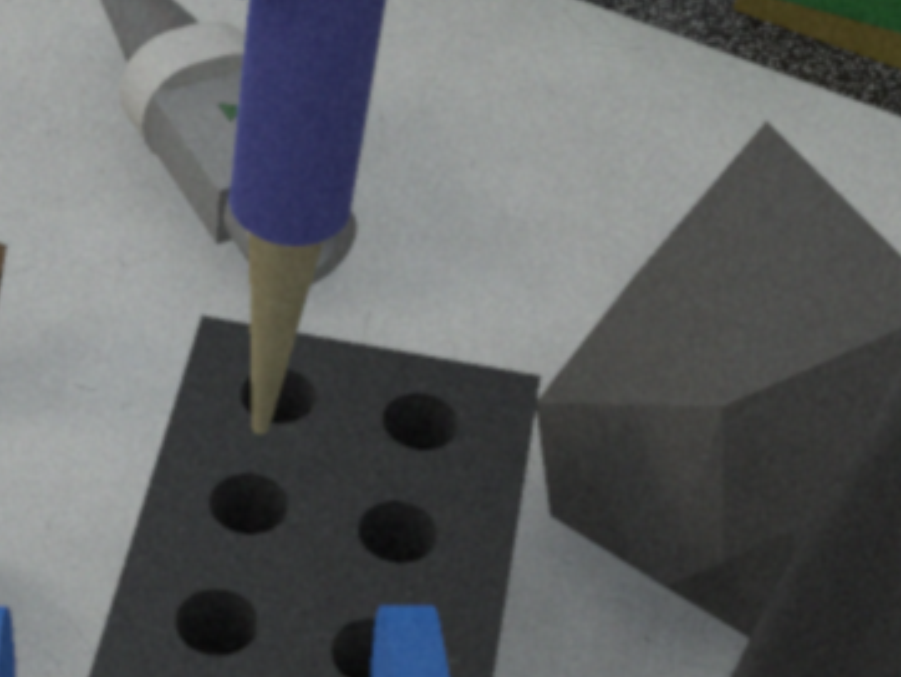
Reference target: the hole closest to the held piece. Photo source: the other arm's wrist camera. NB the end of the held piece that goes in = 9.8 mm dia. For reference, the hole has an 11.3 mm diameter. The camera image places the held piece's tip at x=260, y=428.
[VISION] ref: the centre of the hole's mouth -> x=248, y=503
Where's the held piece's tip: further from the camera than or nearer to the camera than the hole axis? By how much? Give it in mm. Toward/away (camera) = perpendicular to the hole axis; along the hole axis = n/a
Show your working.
Tip at x=260, y=428, hole at x=248, y=503
Gap along the axis ≈ 17.9 mm
Pushed straight in, it lands at x=253, y=514
Its miss has a component of 10.3 px nearer to the camera
Scale that way ≈ 5.46 px/mm
Offset = 10.3 / 5.46 = 1.9 mm
Answer: Nearer, 1.9 mm
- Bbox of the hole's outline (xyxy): [209, 473, 288, 534]
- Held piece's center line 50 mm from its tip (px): x=299, y=131
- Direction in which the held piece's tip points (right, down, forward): [-0.06, 0.58, 0.82]
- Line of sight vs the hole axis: 40 deg
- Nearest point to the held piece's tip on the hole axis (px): x=255, y=417
